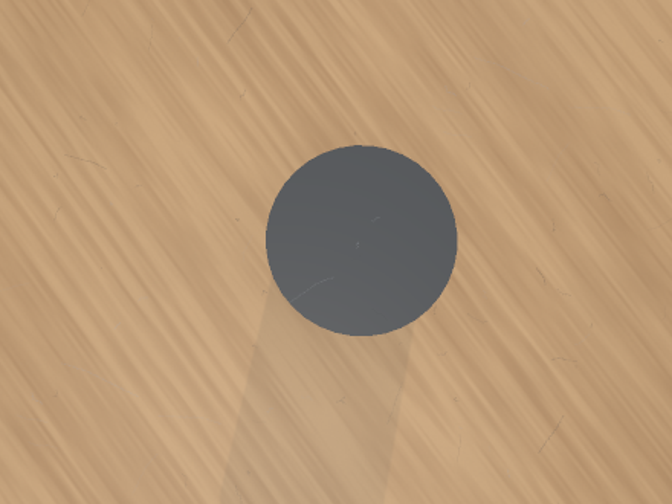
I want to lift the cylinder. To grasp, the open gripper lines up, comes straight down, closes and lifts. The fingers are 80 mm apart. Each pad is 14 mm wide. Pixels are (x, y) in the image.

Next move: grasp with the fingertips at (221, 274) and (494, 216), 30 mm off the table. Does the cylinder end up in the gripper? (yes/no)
yes
